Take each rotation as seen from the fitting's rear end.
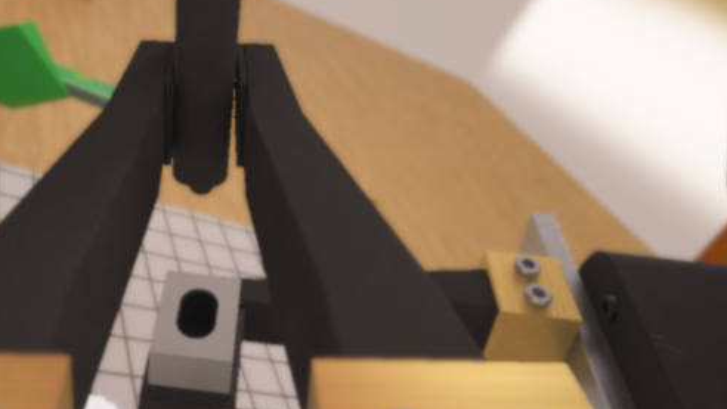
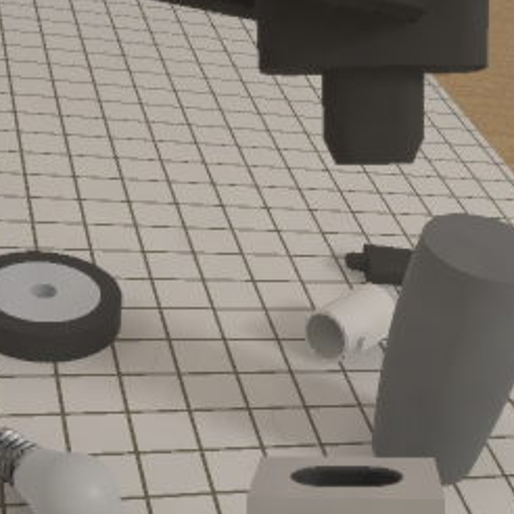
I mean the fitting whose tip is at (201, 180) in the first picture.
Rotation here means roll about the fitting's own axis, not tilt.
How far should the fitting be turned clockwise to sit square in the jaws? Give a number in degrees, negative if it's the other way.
-3

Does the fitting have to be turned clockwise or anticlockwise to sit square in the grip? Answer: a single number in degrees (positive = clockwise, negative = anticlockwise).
-3
